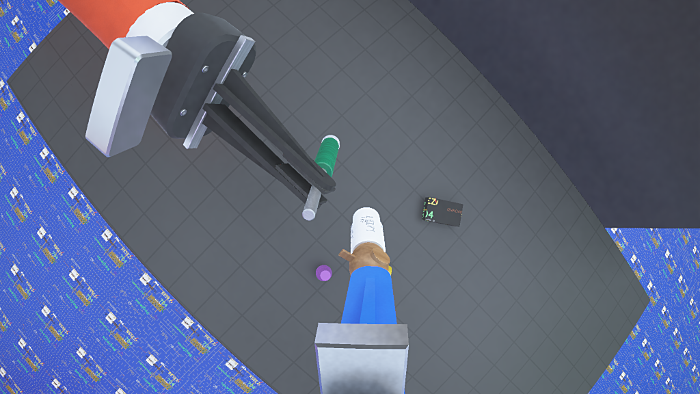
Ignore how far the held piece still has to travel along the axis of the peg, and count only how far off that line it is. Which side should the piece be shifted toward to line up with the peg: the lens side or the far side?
the far side
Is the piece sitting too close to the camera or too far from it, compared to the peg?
Too close
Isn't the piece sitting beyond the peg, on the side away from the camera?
No
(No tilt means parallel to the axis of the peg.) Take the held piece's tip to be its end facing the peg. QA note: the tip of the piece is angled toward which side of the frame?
Left
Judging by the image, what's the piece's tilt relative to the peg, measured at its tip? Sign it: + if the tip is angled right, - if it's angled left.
-3°
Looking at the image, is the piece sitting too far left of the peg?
No
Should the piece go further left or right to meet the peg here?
left
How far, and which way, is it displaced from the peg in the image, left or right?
29.0 mm right
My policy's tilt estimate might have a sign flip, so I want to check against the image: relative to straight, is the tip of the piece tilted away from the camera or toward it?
The tip is tilted toward the camera.
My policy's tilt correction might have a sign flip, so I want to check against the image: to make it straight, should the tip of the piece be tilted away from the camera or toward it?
The tip should be tilted away from the camera.
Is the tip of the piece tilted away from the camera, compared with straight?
No
